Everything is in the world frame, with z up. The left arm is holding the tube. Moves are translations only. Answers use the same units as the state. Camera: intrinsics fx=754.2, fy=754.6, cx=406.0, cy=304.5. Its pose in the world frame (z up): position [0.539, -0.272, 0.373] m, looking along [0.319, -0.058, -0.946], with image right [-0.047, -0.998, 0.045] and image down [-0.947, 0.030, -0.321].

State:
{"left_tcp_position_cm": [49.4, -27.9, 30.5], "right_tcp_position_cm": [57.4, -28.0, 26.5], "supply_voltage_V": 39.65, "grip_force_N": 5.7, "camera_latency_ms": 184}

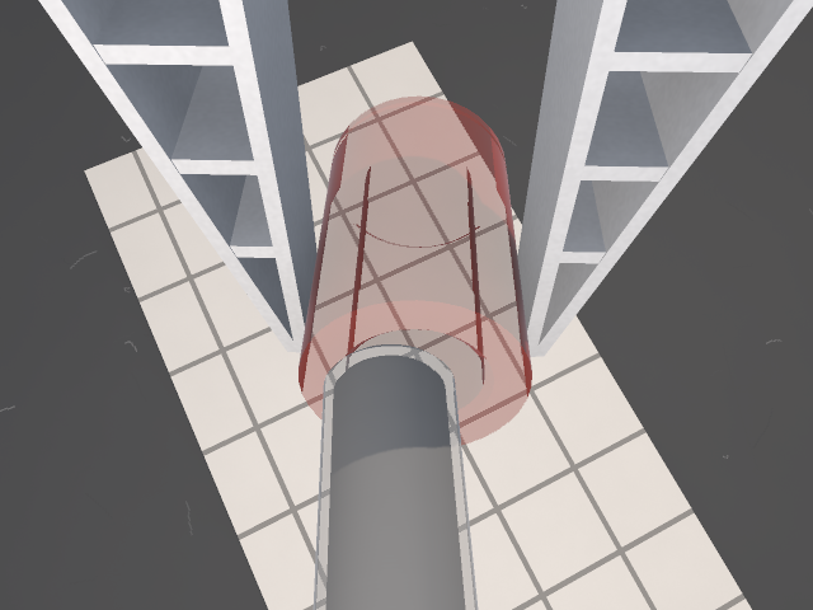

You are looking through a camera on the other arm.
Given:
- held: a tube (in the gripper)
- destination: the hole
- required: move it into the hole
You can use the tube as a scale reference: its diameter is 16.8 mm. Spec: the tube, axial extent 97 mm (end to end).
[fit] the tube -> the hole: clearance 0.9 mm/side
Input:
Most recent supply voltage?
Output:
39.65 V
